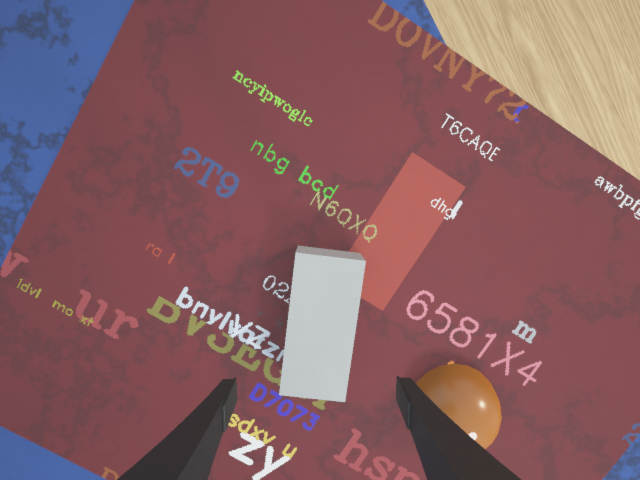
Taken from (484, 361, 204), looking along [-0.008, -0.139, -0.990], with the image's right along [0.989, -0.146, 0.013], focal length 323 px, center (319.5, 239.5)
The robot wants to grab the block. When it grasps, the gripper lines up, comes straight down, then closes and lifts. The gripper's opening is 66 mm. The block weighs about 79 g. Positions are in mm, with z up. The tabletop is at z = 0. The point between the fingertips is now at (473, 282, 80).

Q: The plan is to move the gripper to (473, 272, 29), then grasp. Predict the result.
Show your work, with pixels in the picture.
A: Open fingertips: (261, 353) and (376, 352)
Their height above the table: 29 mm
Way in: clear.
Between the pads: nothing. They close 4 mm short of it.
Answer: The fingers miss it, and close on air.

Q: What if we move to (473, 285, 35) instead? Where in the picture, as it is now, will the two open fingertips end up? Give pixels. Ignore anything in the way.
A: (255, 335) and (375, 334)

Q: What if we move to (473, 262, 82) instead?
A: (244, 437) and (402, 435)

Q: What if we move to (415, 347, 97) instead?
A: (17, 266) and (216, 264)
